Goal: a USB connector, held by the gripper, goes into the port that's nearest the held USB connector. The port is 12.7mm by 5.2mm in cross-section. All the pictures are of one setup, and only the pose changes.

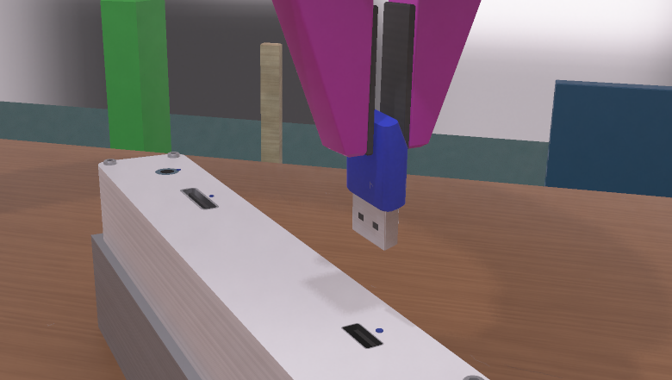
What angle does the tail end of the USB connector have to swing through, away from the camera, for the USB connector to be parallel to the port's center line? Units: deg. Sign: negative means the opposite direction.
14
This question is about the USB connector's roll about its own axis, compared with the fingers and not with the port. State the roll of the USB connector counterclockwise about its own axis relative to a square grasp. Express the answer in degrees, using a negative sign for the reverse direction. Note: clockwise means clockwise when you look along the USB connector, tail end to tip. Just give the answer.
9

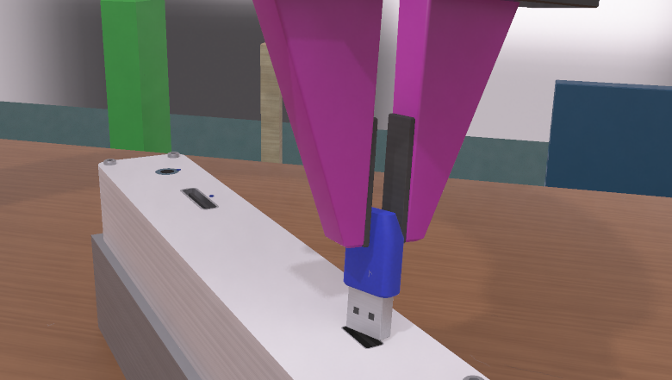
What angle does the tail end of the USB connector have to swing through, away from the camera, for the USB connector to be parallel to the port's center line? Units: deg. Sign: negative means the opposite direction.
-6
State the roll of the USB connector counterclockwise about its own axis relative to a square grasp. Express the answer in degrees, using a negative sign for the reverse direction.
17
